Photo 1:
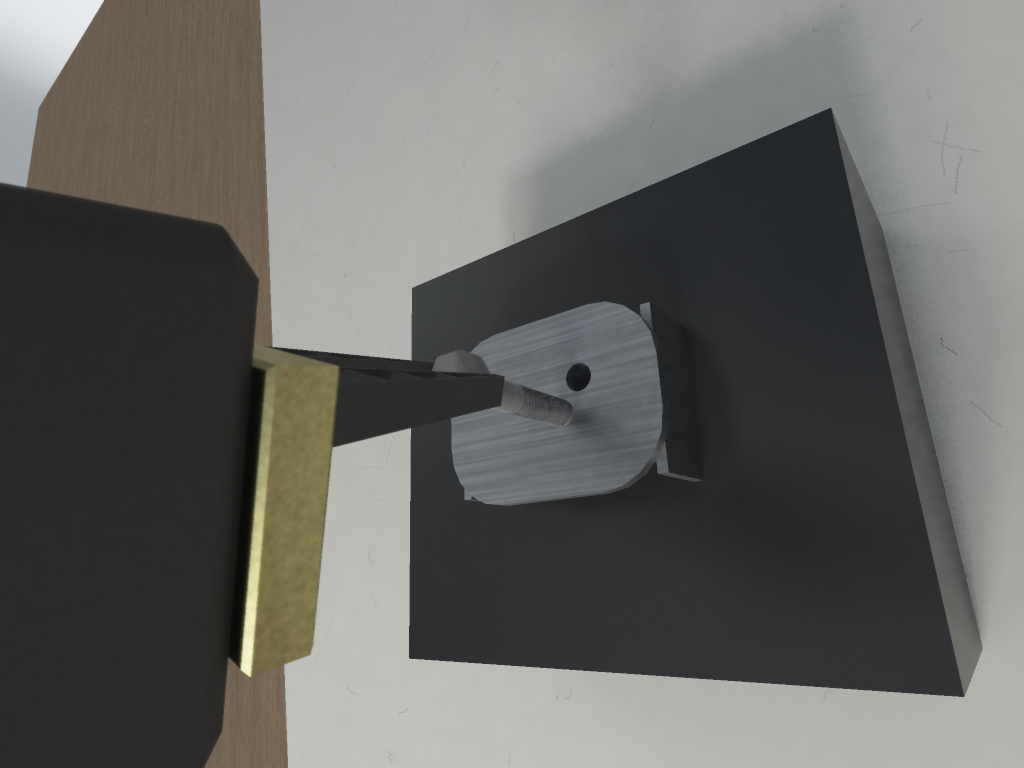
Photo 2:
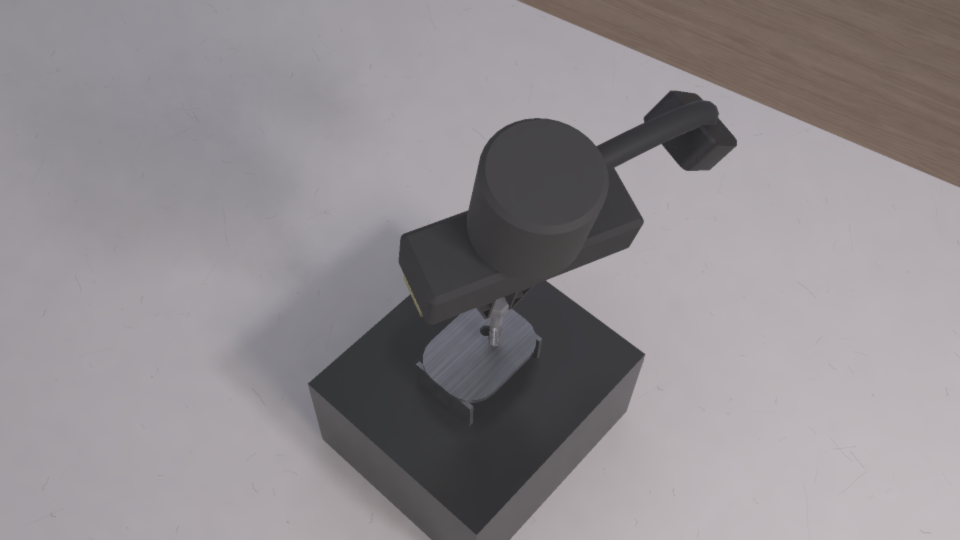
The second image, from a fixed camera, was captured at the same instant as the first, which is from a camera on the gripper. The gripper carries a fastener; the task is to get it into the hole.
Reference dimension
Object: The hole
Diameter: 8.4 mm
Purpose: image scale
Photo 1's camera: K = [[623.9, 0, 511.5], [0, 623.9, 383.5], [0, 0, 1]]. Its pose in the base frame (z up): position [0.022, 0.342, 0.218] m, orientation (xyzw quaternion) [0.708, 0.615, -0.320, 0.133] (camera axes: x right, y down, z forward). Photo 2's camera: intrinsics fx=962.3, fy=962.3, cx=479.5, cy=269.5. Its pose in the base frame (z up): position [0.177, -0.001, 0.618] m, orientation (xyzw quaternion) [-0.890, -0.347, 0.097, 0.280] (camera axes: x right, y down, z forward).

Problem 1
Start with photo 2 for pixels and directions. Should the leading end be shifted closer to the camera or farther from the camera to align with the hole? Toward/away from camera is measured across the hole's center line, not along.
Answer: farther
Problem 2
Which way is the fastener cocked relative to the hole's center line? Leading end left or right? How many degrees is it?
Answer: 0°
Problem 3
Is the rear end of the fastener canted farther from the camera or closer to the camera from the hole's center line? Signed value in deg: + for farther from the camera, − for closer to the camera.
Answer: 0
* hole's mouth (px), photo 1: [578, 377]
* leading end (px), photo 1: [562, 413]
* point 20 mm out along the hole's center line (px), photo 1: [537, 360]
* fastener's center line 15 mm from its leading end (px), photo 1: [530, 403]
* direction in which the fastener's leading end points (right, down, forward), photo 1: [0.61, 0.20, 0.76]
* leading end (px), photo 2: [494, 341]
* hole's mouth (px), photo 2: [486, 330]
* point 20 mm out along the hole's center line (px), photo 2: [486, 314]
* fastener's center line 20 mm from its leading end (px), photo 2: [495, 325]
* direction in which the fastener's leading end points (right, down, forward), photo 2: [-0.03, 0.57, 0.82]
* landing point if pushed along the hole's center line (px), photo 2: [494, 344]
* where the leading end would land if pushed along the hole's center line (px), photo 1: [569, 415]
